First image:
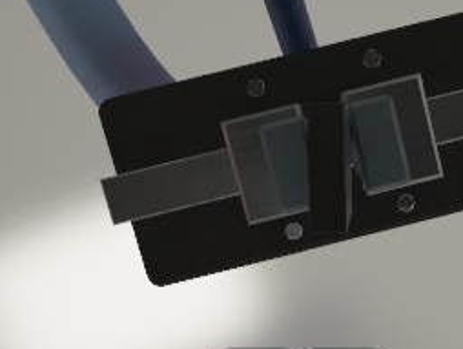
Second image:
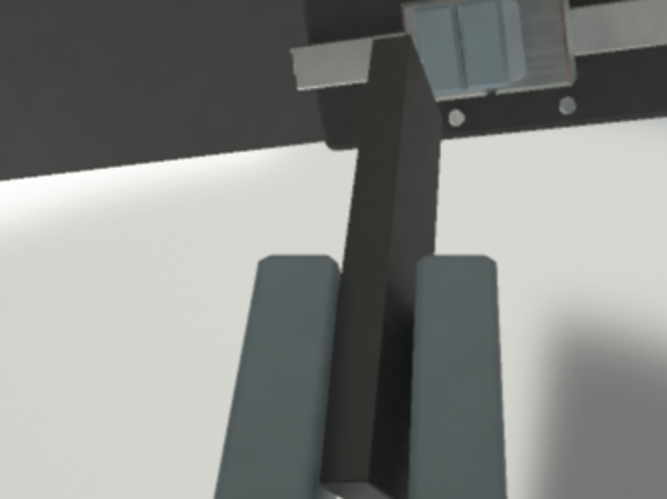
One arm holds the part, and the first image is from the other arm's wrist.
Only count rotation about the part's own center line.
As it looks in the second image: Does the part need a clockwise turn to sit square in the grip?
Yes
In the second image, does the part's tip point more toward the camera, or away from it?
Away
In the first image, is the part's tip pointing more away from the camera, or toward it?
Toward
